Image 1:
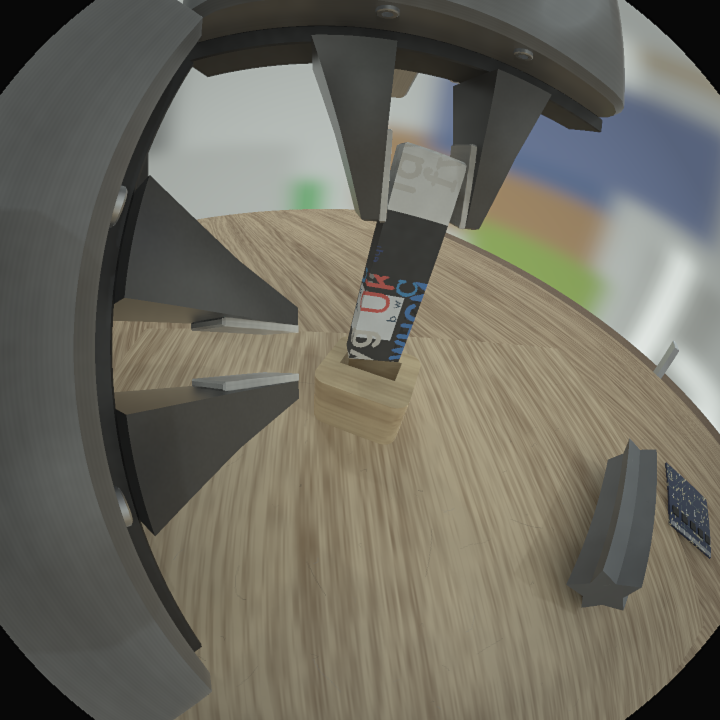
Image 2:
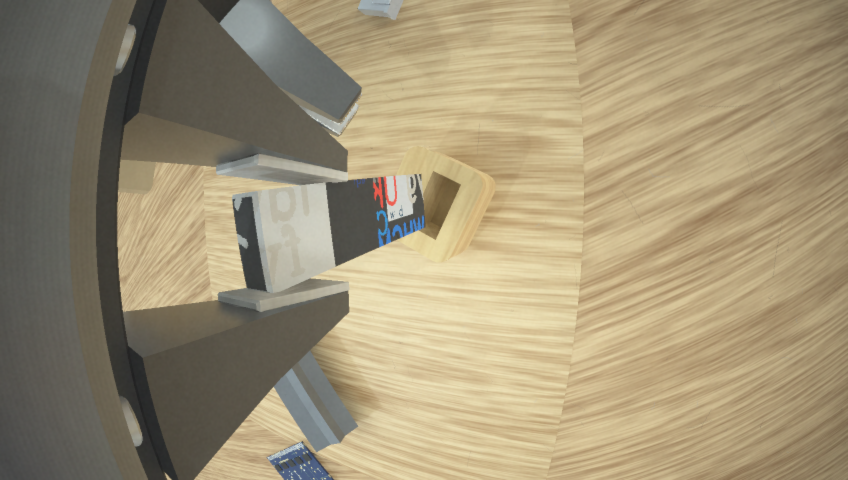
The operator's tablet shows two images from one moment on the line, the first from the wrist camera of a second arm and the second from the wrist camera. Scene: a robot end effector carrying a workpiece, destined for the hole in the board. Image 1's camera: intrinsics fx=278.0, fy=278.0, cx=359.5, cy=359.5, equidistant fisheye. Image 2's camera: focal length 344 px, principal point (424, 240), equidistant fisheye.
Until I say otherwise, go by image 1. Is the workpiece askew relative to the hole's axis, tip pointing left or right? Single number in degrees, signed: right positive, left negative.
-5
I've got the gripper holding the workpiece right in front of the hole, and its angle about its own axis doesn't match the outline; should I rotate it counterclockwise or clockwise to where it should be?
Rotate it 28° clockwise.
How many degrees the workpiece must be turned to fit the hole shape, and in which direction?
28° clockwise
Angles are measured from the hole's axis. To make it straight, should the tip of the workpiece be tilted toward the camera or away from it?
The tip should be tilted 2° away from the camera.
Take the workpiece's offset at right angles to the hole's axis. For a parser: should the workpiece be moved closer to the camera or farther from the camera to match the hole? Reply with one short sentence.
It should be moved farther from the camera.
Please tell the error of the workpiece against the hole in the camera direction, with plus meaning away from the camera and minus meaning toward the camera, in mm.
-5.1 mm
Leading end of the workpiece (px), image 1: (371, 354)
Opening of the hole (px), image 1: (371, 363)
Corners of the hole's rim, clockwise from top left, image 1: (350, 346), (401, 363), (394, 381), (339, 362)
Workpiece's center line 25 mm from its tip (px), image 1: (389, 296)
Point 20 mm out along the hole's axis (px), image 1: (380, 321)
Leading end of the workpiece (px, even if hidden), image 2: (414, 200)
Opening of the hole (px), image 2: (434, 205)
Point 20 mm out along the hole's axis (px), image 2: (411, 207)
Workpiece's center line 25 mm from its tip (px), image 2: (379, 209)
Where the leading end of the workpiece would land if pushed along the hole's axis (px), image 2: (422, 200)
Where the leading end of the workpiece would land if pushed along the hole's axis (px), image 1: (368, 370)
